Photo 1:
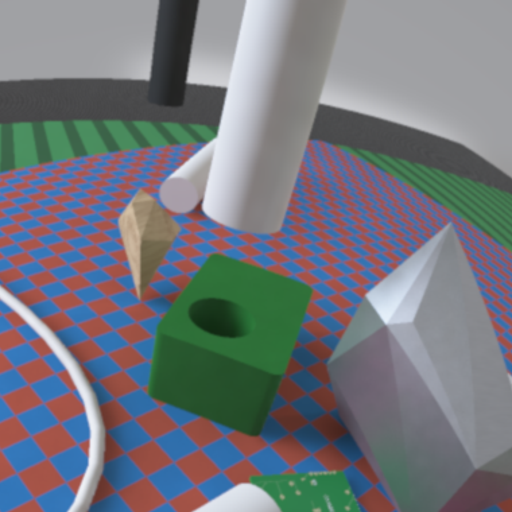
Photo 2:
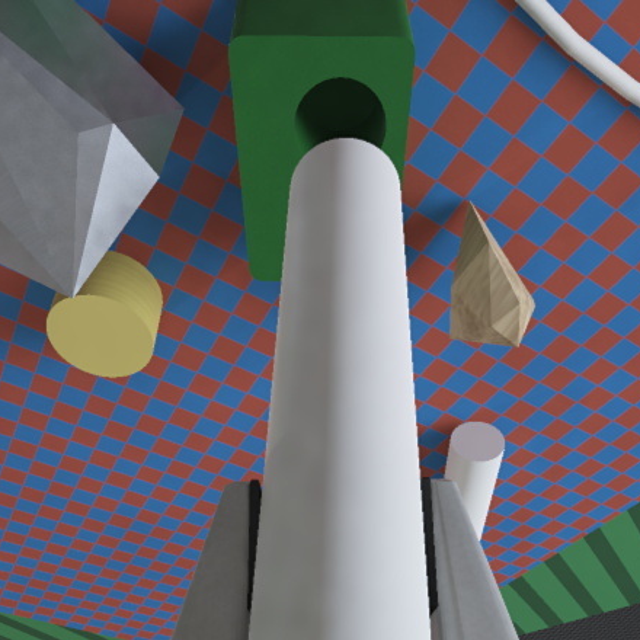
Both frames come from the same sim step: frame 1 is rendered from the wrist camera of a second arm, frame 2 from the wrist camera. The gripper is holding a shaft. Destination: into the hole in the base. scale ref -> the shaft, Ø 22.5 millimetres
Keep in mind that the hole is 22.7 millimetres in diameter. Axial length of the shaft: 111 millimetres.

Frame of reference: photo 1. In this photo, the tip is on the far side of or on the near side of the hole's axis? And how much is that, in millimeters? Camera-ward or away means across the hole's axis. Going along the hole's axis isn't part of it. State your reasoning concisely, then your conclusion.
Photo 1: tip at (242,215), hole at (221,316)
Photo 2: tip at (345,194), hole at (340,128)
Let g be the gap along the axis, d the offset away from photo 1's camera, and s the offset to the right in photo 1
s ≈ -1.1 mm
In photo 1 it looks 30.1 mm out along the axis: 0.83 g + 0.55 d = 30.1
In photo 2 it looks 11.7 mm out along the axis: 0.42 g + 0.9 d + 0.09 s = 11.7
Solving: g = 39.9 mm, d = -5.5 mm
Answer: near side, 5.5 mm
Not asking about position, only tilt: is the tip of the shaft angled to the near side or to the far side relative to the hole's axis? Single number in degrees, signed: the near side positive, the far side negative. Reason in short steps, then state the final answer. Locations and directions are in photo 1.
If it were straight, the shaft would be seen about 67° from end-on
It's seen about 68° from end-on
Its rear end leans 68 - 67 = 1° to the far side, so its tip points to the near side
Answer: 1
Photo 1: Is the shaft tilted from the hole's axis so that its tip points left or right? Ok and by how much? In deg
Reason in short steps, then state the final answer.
Tip at (242,215)
50 mm back along its center line: (285,47)
If it were straight, that would be at (278,45)
The difference has a component of 6.9 px right
At about 4.24 px/mm, that's 6.9 / 4.24 = 1.6 mm
Its rear end leans asin(1.6 / 50) = 2° that way, so its tip points left
Answer: left, 2°
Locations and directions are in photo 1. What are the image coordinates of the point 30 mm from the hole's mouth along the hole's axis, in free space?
(240,238)
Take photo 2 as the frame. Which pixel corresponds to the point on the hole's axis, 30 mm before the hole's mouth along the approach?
(342,195)
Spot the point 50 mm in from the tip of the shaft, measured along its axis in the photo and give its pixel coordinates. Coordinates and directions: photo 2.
(342,366)
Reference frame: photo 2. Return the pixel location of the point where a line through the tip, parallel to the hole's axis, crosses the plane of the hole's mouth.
(341,103)
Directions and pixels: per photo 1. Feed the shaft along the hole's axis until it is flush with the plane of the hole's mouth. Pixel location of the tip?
(216,325)
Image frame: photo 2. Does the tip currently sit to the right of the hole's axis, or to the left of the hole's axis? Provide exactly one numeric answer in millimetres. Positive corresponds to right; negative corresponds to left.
0.5
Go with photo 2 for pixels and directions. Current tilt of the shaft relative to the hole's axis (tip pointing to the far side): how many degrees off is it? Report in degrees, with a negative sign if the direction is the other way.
-1
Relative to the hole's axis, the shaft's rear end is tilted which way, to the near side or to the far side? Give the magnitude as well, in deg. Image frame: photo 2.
far side, 1°
